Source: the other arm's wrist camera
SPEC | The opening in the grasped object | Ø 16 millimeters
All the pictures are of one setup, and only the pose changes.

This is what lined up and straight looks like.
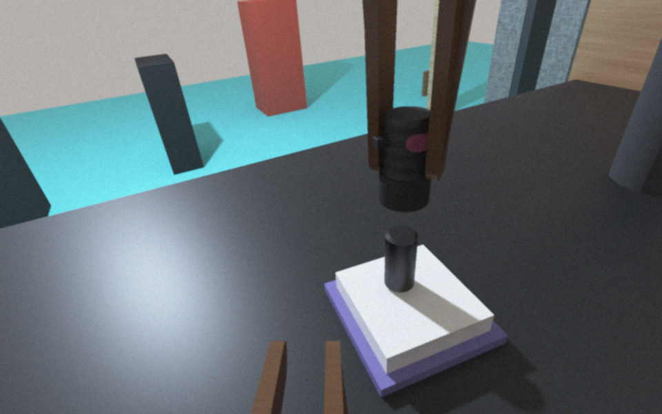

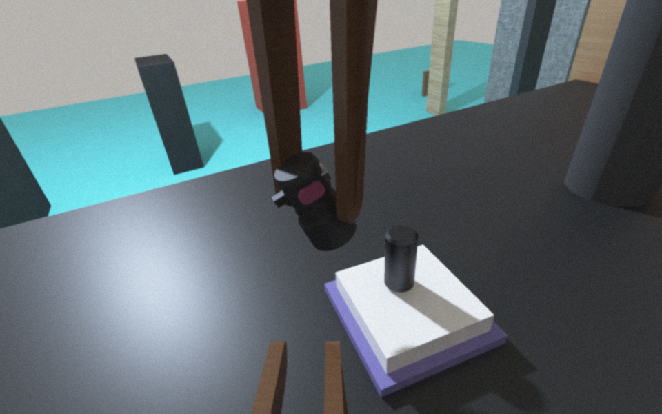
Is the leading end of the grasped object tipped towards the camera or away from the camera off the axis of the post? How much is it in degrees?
8° away

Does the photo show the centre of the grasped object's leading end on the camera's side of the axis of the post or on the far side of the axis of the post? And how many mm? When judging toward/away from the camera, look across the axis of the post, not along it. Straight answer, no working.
8.6 mm to the camera's side

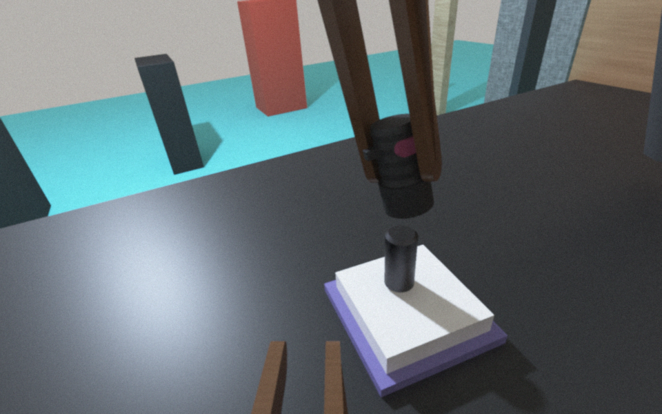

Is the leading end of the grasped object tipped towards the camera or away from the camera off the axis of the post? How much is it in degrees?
3° towards

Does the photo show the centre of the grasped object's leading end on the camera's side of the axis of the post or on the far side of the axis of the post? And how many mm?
1.5 mm to the camera's side

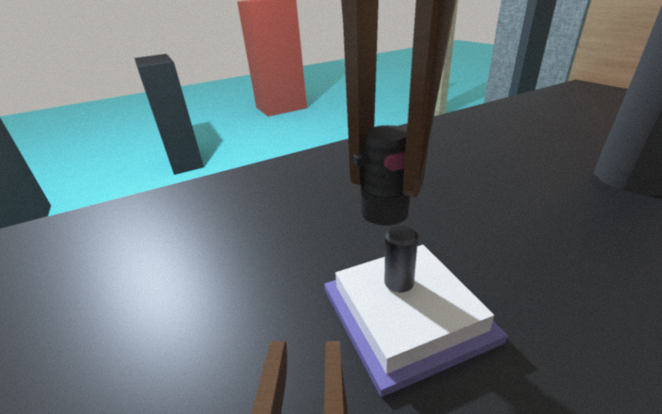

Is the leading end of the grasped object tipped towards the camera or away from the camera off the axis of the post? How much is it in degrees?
0°

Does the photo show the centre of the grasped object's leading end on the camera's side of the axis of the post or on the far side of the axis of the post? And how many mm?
1.6 mm to the far side
